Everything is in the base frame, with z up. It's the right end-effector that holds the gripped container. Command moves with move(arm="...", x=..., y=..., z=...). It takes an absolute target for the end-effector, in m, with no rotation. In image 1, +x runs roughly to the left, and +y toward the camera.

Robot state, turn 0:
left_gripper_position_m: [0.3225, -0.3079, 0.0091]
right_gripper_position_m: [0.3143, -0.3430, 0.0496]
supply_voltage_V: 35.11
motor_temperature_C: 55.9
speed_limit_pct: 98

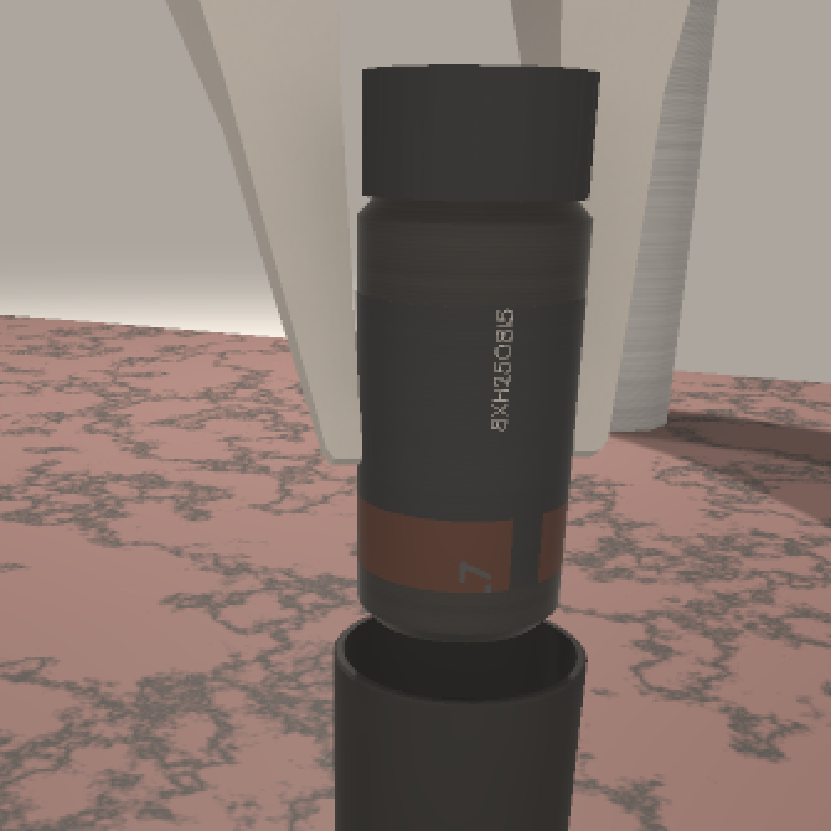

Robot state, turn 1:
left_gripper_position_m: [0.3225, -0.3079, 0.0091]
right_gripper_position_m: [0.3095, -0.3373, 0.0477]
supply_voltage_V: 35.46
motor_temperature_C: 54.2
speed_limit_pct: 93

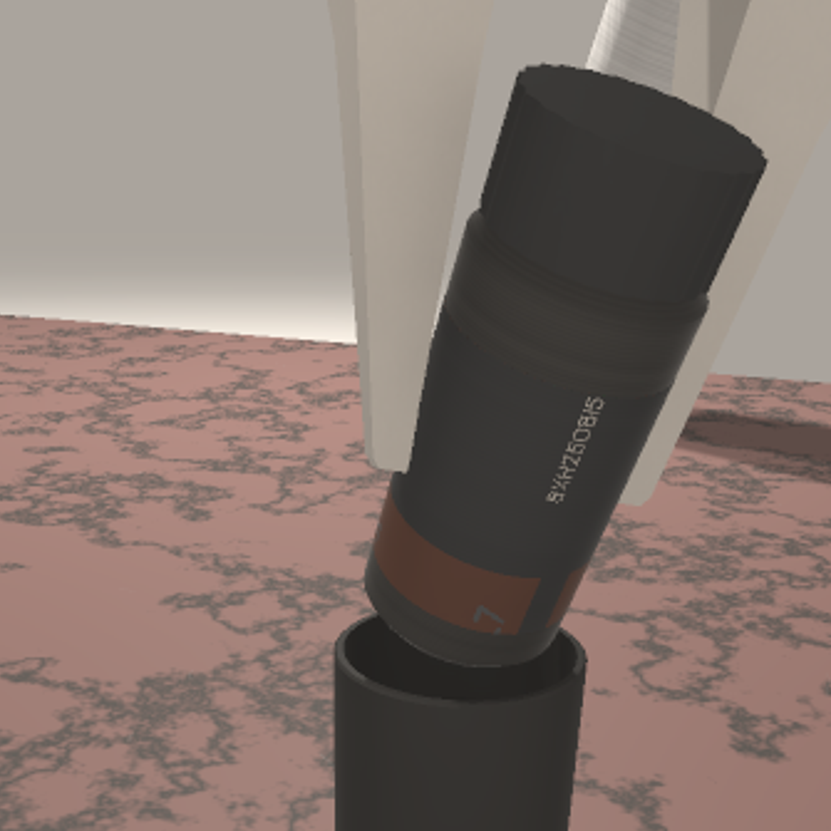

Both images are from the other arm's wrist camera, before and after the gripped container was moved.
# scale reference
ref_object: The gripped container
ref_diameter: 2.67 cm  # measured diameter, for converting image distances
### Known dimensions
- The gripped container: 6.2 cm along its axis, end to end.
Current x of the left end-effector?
0.3225 m
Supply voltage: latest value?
35.46 V
